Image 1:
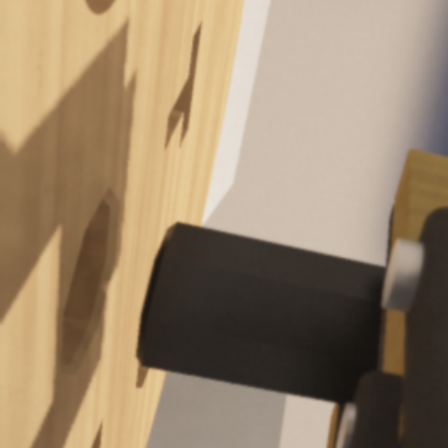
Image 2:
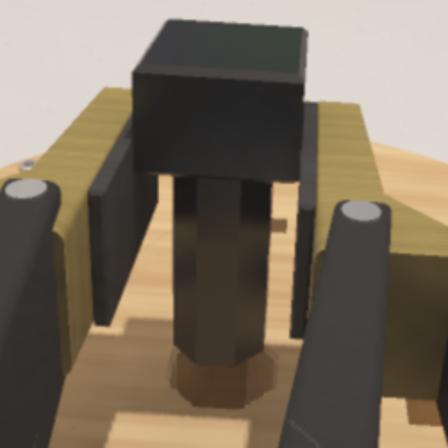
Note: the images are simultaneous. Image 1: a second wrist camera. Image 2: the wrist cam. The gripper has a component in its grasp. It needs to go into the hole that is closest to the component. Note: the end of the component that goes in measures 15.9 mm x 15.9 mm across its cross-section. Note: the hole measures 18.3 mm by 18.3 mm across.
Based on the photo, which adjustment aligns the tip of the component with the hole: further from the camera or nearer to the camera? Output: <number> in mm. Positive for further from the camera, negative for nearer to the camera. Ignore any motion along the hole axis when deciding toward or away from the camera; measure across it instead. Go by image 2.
0.4
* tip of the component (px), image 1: (154, 294)
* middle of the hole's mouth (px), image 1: (92, 282)
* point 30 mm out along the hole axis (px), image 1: (362, 336)
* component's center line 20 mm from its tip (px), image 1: (334, 330)
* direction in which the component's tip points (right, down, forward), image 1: [-0.96, -0.21, -0.18]
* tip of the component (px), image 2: (220, 339)
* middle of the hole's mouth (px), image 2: (222, 367)
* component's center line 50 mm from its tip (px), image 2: (227, 76)
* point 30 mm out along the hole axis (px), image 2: (226, 225)
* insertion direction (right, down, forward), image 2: [-0.06, 0.92, 0.38]
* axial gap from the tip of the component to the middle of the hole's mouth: 6.7 mm
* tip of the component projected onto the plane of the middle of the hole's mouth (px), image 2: (220, 368)
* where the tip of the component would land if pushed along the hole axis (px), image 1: (91, 281)
